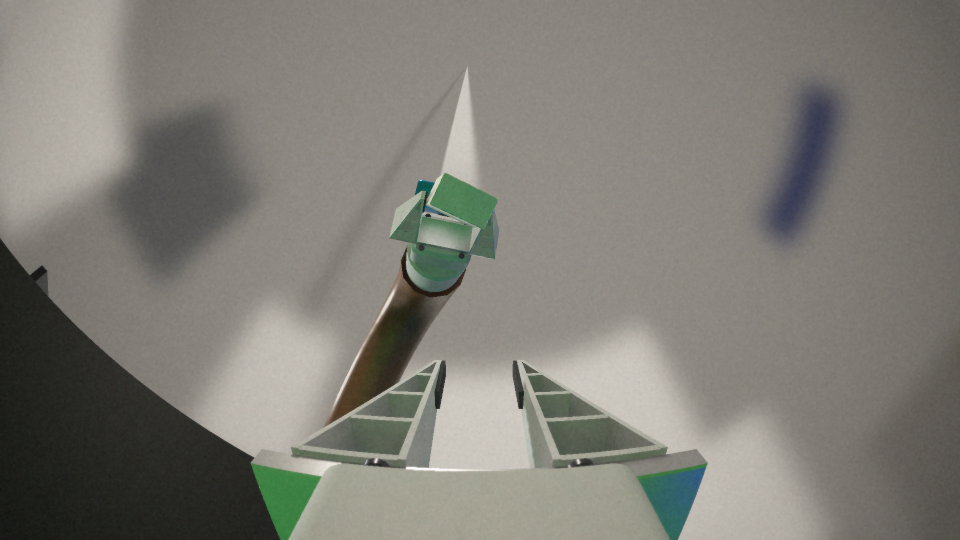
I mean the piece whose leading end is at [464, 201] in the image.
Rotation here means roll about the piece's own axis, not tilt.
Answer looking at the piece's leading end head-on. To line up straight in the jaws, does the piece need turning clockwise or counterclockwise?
Counterclockwise
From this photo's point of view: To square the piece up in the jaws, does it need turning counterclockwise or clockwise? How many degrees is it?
Counterclockwise, 13°
